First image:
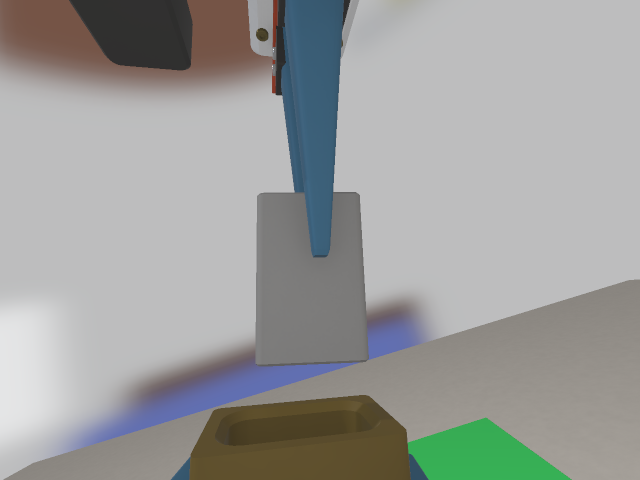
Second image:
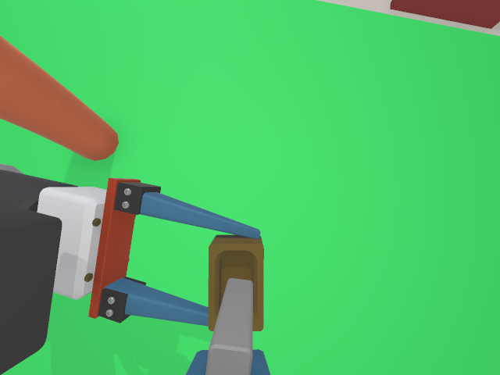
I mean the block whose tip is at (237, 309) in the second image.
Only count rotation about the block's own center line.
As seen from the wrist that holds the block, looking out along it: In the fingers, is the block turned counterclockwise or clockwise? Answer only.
clockwise
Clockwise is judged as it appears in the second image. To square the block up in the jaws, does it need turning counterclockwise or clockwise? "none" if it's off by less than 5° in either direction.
counterclockwise
